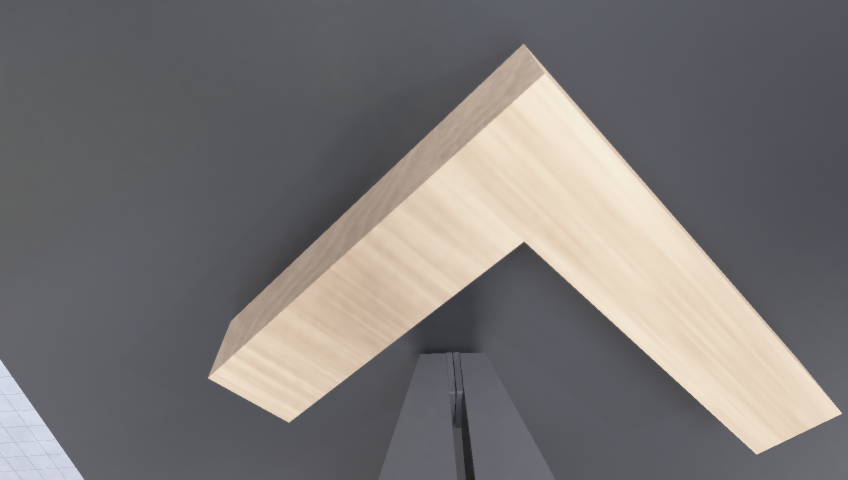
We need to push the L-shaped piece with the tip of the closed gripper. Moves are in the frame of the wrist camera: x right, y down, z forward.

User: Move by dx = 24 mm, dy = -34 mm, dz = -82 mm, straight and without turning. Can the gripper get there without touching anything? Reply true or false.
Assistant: true
